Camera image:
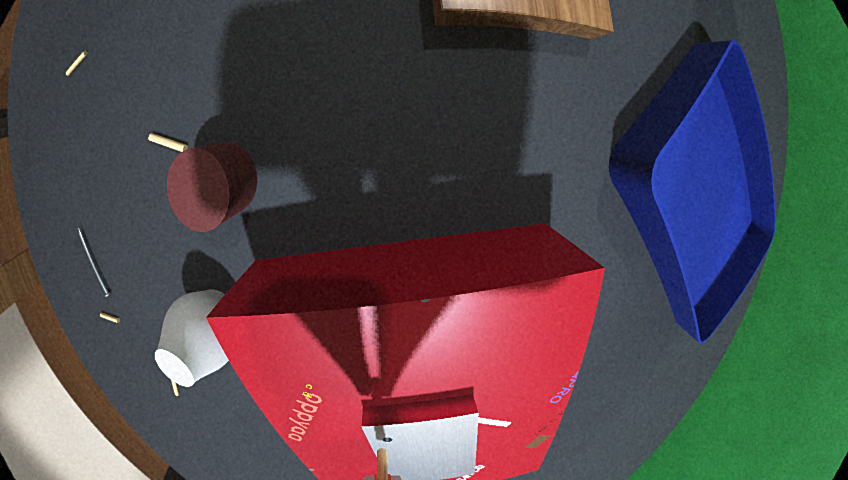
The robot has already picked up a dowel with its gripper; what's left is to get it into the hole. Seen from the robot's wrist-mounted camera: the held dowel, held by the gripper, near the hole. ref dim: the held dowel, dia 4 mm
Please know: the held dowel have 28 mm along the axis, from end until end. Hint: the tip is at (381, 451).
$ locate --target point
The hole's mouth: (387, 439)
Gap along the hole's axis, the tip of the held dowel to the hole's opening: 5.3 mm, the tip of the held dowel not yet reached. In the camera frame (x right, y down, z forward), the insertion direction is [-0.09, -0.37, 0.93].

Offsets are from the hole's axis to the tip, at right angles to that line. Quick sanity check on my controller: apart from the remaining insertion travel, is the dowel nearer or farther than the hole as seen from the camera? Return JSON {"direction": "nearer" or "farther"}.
{"direction": "farther"}

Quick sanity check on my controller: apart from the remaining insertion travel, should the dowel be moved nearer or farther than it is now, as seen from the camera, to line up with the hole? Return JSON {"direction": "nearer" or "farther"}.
{"direction": "nearer"}

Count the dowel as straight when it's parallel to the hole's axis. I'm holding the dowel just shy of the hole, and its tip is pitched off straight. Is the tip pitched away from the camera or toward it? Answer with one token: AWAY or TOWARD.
AWAY

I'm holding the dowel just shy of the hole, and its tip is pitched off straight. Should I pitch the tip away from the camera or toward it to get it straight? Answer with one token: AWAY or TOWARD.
TOWARD

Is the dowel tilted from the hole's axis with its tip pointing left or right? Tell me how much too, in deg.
Left, 1 degree
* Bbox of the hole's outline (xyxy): [382, 437, 392, 442]
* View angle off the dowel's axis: 40 degrees
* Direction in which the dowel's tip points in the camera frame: [-0.13, 0.02, 0.99]
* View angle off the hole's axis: 60 degrees
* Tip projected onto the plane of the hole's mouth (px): (381, 441)
